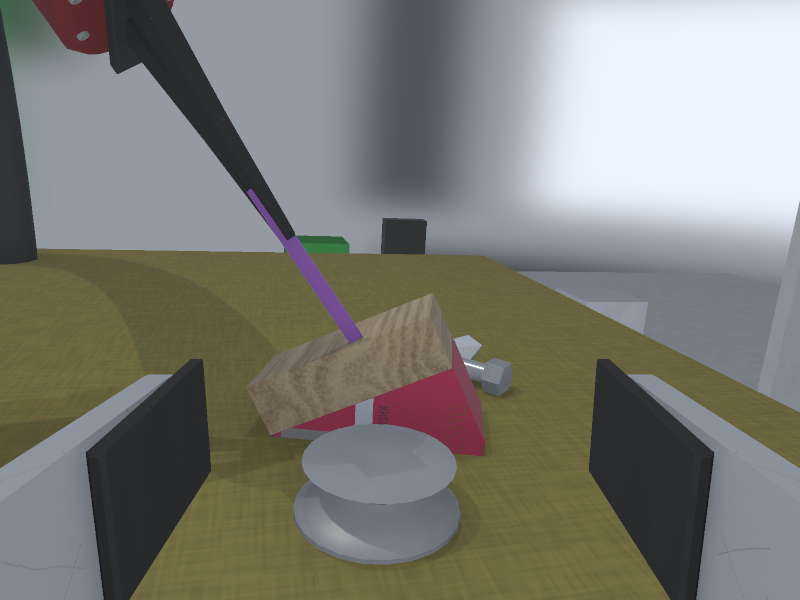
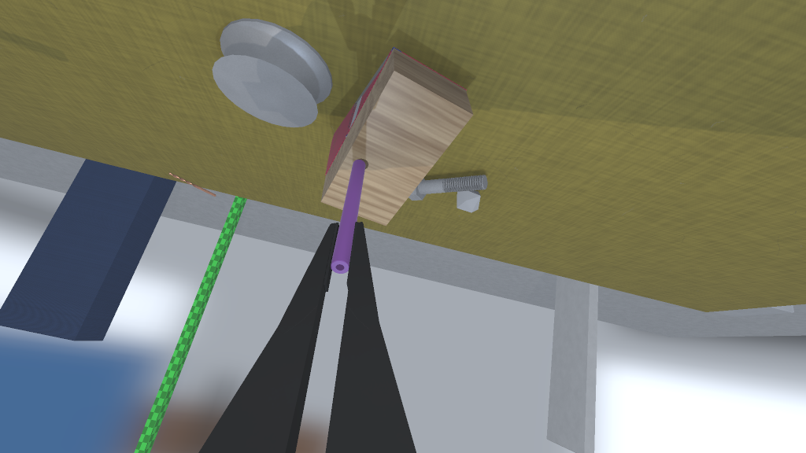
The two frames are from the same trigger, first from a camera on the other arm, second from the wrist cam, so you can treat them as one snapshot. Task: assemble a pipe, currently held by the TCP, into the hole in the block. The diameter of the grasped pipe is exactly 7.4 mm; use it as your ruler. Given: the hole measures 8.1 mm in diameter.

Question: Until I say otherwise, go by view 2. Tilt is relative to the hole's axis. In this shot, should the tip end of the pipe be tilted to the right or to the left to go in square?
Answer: It should be tilted to the left.

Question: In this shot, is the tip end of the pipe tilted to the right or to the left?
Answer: It's tilted to the right.

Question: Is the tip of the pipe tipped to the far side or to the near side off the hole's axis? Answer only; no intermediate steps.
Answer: far side
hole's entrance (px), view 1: (355, 339)
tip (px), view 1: (355, 338)
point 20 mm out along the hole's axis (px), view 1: (338, 302)
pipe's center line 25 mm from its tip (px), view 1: (326, 296)
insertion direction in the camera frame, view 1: [0.39, 0.90, 0.19]
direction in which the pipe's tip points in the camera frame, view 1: [0.52, 0.82, 0.26]
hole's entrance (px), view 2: (361, 164)
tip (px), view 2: (359, 165)
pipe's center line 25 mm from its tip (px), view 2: (354, 188)
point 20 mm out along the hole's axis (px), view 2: (359, 187)
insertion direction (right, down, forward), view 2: [-0.02, -0.73, 0.68]
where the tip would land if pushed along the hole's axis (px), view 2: (359, 164)
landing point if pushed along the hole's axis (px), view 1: (356, 340)

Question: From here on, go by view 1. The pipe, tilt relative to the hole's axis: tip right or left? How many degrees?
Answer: 9 degrees right

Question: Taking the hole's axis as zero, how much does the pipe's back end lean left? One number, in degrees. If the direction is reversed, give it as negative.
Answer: 9

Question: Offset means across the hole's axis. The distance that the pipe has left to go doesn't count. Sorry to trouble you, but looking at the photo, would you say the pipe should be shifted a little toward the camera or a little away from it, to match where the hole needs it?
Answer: away

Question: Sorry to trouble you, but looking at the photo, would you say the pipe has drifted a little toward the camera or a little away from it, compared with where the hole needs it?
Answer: toward
